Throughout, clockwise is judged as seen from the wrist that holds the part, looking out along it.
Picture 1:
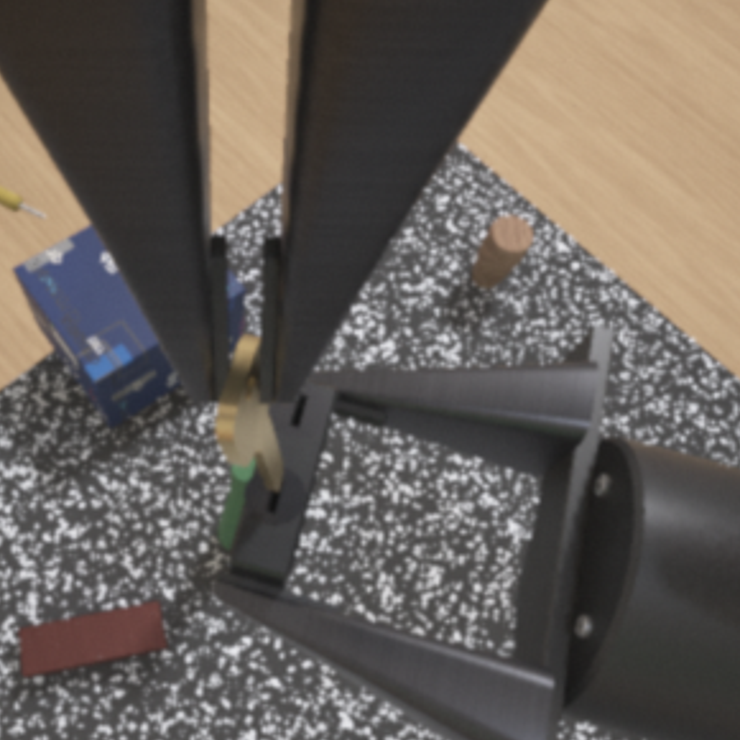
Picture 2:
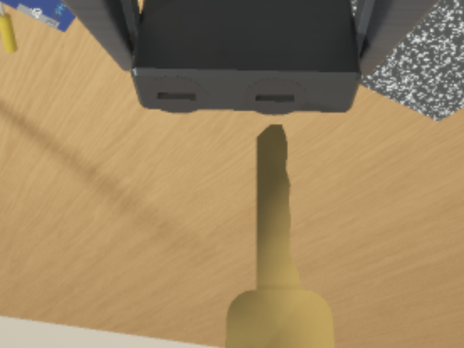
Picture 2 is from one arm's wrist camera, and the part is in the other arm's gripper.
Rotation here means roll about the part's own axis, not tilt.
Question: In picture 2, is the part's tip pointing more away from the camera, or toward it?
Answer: Away
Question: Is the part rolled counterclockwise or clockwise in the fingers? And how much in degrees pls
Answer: Clockwise, 15 degrees
